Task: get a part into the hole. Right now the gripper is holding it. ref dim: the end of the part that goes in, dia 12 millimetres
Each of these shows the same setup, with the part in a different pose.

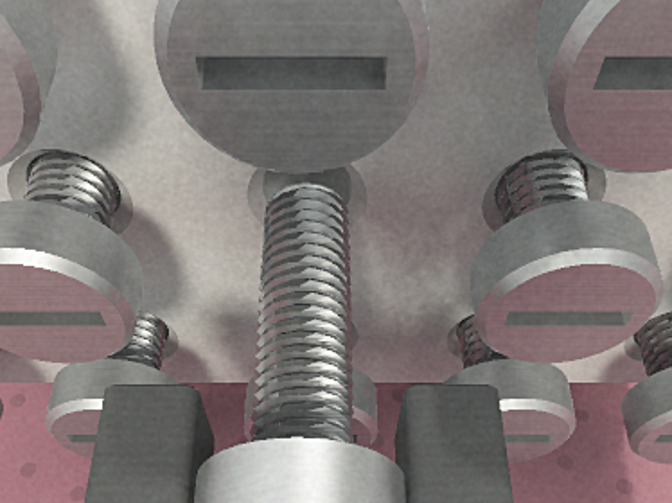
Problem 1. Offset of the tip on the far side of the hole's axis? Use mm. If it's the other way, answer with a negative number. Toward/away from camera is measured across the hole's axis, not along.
0.0
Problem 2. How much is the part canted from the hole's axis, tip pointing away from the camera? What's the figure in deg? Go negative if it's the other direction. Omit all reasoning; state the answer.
0
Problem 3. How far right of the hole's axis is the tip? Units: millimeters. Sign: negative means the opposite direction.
0.0
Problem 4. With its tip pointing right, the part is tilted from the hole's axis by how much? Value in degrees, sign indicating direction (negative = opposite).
0
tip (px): (307, 213)
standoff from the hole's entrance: 2.8 mm

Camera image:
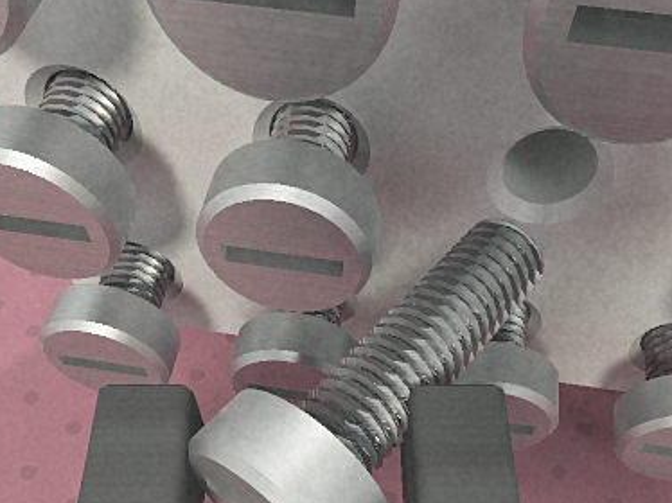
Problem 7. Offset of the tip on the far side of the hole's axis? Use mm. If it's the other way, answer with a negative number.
2.2
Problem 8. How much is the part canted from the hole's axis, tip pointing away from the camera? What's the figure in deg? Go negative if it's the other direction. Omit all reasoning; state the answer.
8
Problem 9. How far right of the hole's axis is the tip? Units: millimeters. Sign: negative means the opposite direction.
-5.2
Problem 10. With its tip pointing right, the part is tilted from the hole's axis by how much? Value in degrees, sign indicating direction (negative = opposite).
29
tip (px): (506, 254)
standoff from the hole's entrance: 11.6 mm

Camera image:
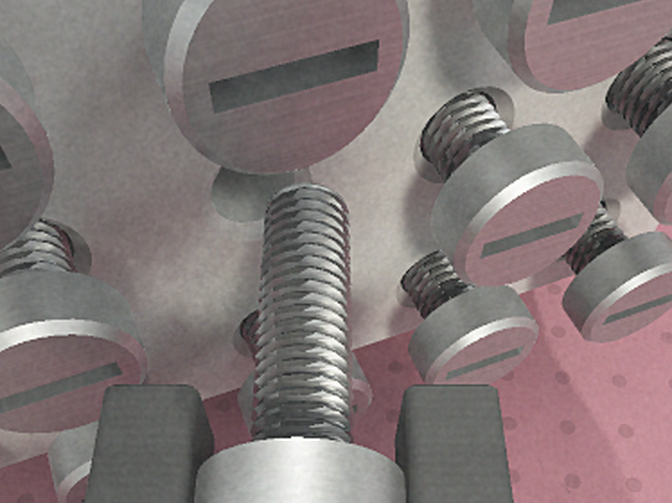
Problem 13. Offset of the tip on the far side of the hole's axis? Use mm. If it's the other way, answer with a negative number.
-0.5
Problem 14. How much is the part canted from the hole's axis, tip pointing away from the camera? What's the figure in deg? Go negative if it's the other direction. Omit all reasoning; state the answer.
7
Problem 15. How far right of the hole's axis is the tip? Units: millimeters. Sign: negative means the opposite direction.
5.3
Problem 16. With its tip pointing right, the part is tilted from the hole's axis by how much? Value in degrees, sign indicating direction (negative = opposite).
20
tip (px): (307, 213)
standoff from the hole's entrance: 7.2 mm

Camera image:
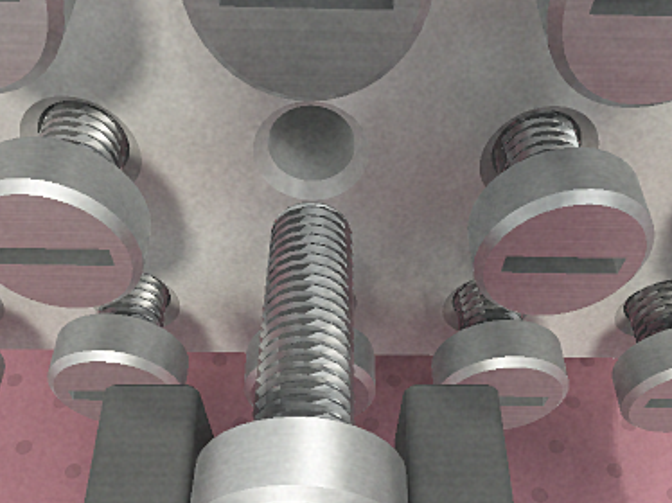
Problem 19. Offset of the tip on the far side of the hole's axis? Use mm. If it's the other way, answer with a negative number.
5.1
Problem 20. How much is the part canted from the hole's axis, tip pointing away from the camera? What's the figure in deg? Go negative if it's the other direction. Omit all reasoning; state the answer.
5
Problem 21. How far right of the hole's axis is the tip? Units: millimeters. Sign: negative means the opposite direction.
0.3
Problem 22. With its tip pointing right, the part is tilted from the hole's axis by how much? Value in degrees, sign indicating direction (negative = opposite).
1
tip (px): (311, 234)
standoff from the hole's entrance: 10.9 mm

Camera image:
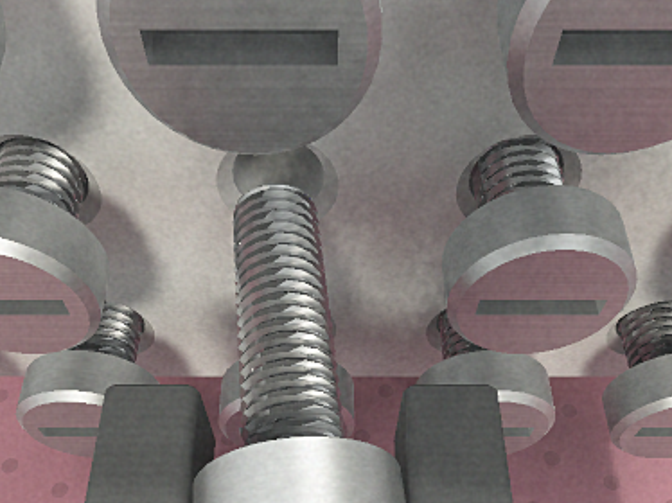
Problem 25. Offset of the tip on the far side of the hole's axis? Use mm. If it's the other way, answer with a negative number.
2.0
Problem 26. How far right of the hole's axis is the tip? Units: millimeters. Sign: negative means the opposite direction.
-0.2
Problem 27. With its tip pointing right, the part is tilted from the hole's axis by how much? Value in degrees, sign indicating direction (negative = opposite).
-6
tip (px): (274, 214)
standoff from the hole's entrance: 3.2 mm

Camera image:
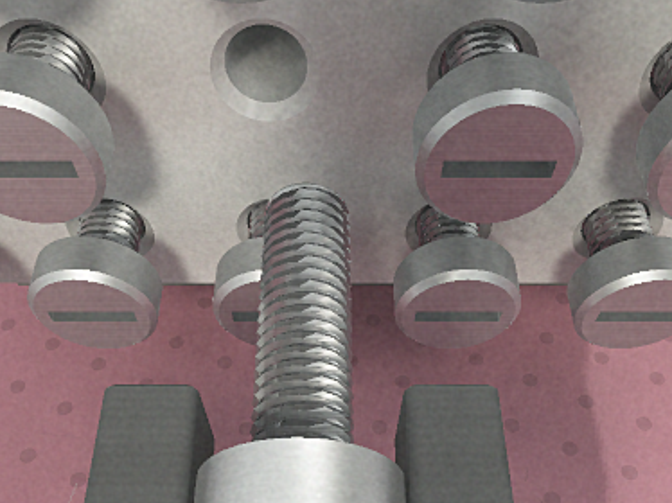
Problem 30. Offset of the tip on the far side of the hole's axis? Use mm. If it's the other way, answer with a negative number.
2.4
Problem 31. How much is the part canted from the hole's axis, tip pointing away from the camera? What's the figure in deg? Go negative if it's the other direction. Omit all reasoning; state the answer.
0
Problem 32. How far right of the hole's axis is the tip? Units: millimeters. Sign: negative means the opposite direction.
7.0
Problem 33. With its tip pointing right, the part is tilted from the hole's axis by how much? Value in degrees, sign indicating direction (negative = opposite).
0
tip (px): (307, 213)
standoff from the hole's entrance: 26.3 mm

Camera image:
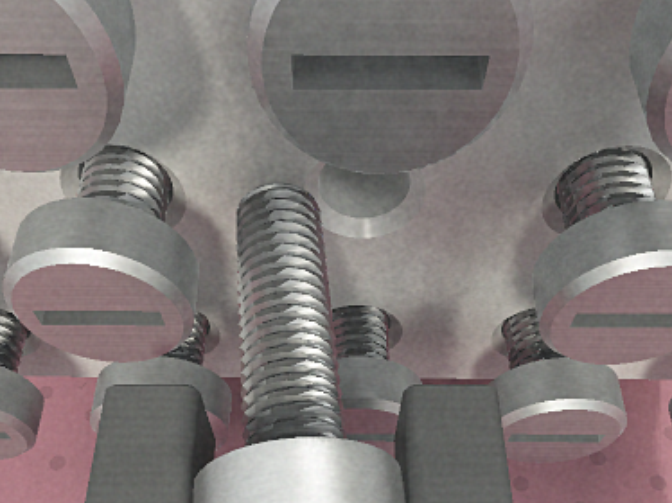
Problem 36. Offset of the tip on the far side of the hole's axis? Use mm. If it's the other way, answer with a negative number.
1.7
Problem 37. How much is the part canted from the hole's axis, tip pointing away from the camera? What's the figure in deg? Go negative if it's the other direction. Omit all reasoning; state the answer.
1
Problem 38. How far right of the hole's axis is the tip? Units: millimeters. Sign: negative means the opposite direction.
-12.0
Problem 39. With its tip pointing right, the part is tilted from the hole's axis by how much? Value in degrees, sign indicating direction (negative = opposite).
-5
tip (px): (277, 213)
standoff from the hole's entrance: 2.1 mm
